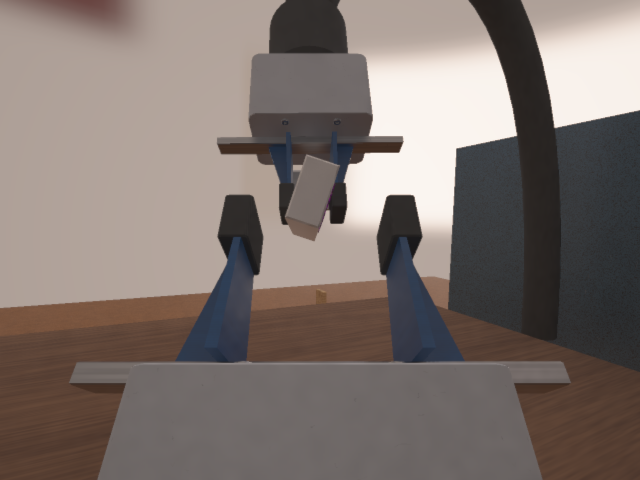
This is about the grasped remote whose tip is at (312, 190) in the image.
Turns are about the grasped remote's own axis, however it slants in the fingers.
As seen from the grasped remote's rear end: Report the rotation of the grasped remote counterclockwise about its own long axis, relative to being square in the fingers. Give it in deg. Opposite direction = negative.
20
